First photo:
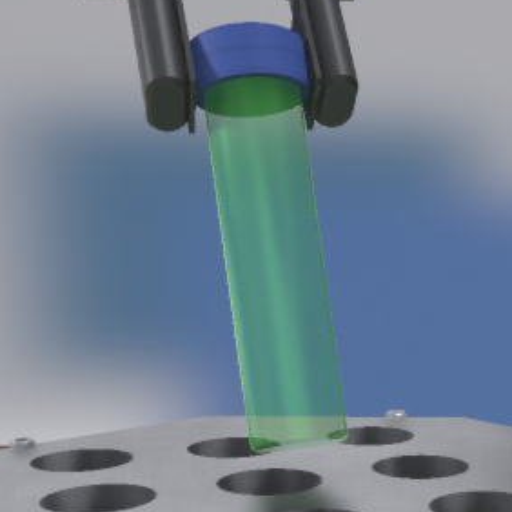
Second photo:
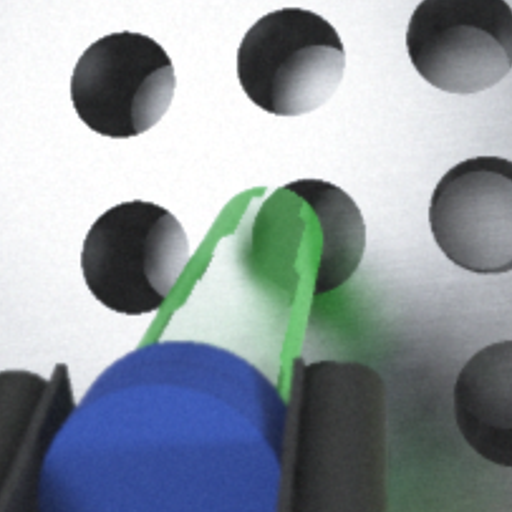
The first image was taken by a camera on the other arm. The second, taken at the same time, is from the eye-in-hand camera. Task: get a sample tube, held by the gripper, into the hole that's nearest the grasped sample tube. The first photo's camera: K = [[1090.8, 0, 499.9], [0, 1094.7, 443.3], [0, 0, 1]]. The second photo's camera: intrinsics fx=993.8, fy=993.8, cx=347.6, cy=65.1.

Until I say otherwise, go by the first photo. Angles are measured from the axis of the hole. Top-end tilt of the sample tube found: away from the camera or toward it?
The top end is tilted 17° away from the camera.
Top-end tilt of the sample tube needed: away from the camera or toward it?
The top end needs tilting 17° toward the camera.
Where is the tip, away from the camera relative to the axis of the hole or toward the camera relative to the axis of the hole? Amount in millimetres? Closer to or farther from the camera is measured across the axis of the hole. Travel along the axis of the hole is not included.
1.7 mm away
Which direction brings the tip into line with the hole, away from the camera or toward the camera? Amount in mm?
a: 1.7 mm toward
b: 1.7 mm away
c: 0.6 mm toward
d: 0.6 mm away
a
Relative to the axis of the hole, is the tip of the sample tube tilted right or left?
right
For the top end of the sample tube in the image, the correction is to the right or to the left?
right
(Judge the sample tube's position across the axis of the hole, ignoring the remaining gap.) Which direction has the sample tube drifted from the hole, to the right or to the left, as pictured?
It has drifted to the right.
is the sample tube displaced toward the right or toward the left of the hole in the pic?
toward the right
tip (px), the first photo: (300, 446)
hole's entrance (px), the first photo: (269, 481)
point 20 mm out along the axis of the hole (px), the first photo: (267, 405)
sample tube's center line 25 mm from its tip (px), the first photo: (287, 351)
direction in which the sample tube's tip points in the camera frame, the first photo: [0.15, 0.99, -0.05]
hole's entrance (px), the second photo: (308, 236)
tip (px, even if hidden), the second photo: (267, 238)
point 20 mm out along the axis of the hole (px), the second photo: (295, 235)
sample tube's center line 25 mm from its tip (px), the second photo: (252, 275)
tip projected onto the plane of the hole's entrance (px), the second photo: (274, 238)
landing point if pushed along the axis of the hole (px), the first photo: (301, 478)
